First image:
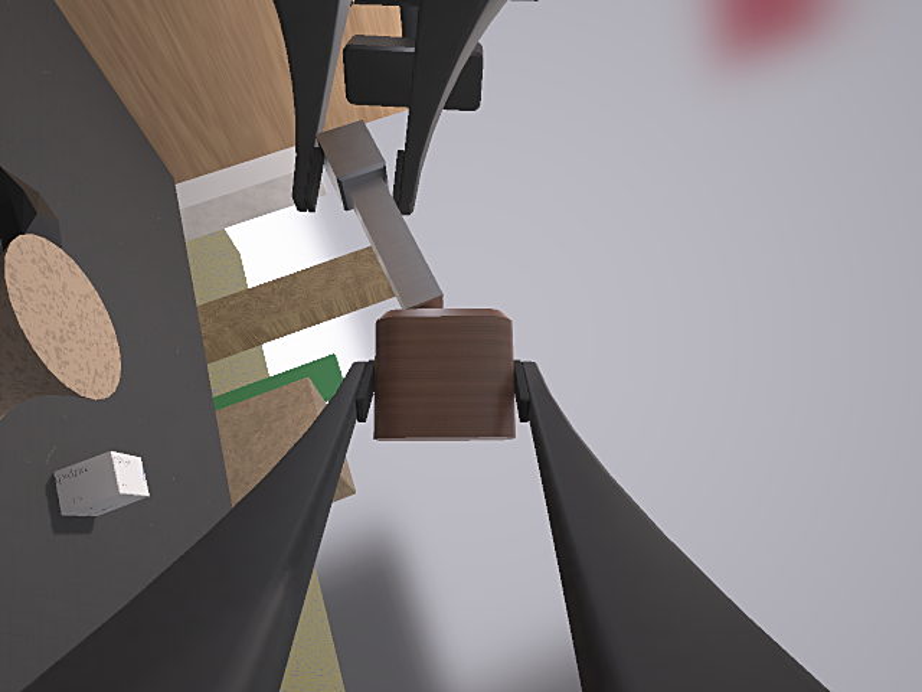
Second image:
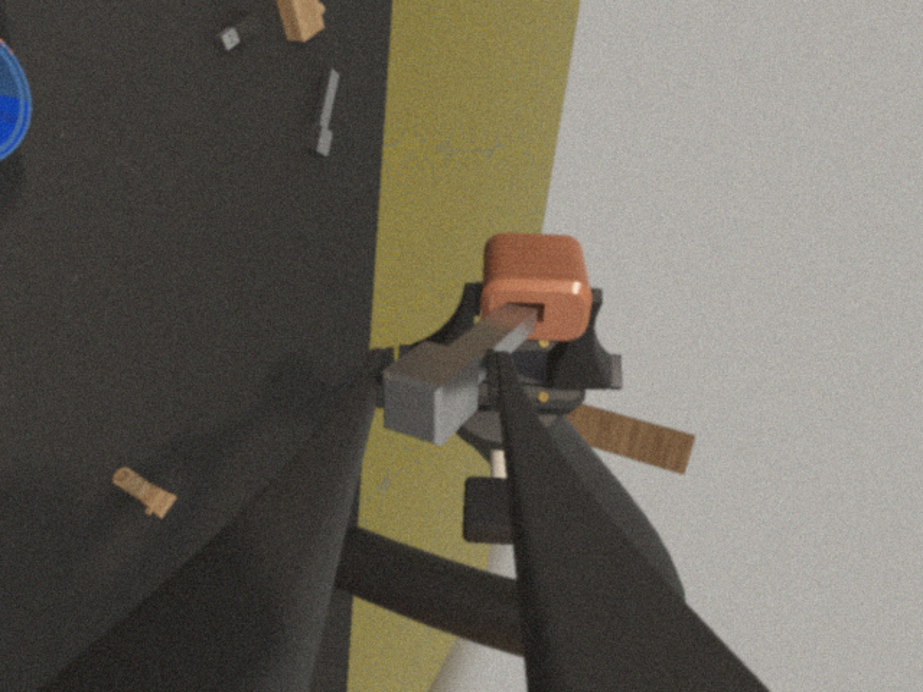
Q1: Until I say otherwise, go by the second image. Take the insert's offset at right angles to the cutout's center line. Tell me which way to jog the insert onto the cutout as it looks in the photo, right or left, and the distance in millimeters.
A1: Right, 1.3 millimeters
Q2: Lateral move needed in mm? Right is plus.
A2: 1.3 mm
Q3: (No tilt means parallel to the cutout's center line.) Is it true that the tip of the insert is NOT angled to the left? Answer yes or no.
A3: yes
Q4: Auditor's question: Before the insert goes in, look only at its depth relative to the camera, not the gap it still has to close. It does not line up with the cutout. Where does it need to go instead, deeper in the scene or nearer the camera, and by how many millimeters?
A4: Deeper in the scene, 1.0 mm
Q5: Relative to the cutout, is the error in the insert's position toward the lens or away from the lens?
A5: Toward the lens
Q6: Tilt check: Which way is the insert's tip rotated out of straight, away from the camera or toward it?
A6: The tip is rotated 18.3° away from the camera.
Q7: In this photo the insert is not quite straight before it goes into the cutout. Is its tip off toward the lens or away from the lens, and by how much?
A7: Away from the lens, 18.3°
